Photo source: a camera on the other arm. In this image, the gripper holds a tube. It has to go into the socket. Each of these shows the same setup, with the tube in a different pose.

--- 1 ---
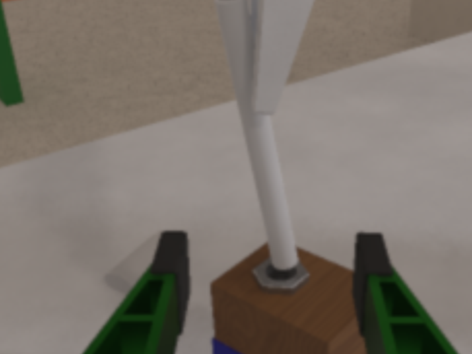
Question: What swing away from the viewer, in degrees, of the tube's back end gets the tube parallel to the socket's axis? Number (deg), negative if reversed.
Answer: 2
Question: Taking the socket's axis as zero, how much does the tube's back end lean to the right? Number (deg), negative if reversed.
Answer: -9
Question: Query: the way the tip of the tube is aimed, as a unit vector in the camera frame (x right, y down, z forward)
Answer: [0.18, 0.81, 0.55]

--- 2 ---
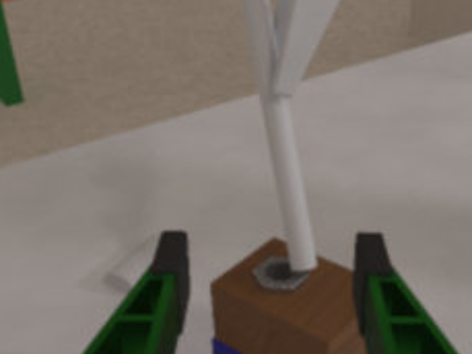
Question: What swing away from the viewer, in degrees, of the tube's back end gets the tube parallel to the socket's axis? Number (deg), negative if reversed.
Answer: -24
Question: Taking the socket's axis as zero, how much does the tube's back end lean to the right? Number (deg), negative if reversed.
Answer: -10
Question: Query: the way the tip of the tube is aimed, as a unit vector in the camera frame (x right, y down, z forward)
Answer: [0.19, 0.97, 0.14]

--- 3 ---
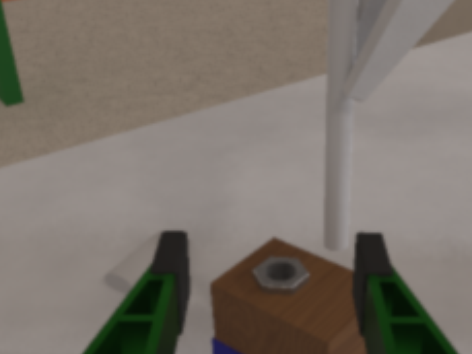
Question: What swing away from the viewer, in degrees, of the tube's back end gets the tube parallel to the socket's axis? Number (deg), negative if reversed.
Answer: 0
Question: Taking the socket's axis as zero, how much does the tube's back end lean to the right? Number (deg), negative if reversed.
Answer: 0
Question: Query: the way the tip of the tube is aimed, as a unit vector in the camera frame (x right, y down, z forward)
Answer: [0.03, 0.85, 0.53]

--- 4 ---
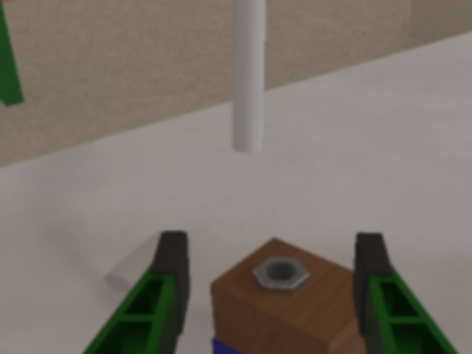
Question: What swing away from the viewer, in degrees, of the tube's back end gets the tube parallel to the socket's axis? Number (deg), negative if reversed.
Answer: -2
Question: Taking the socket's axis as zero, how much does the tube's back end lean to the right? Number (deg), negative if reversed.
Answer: 3
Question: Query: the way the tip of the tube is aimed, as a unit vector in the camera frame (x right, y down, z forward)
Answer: [-0.02, 0.87, 0.50]

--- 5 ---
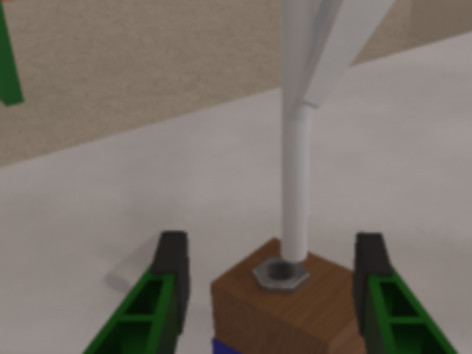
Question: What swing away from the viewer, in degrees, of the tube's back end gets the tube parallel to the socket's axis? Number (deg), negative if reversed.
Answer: 3
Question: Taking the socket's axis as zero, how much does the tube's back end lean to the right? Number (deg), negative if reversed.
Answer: 1
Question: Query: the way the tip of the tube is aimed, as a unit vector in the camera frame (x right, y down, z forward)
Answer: [0.02, 0.82, 0.58]

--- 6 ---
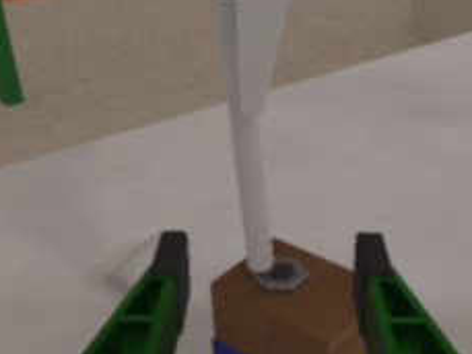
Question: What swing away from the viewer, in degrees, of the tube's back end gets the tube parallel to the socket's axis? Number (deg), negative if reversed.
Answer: 3
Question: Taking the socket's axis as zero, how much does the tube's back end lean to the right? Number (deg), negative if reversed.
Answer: -3
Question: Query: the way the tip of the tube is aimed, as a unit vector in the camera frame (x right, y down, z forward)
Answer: [0.09, 0.82, 0.57]

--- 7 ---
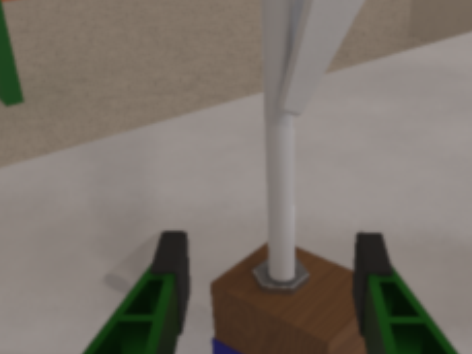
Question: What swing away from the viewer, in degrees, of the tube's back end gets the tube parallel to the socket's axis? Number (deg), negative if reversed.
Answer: -5
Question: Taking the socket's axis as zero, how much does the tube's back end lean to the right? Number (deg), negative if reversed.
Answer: 0
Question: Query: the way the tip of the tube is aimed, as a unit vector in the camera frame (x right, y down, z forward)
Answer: [0.03, 0.89, 0.45]
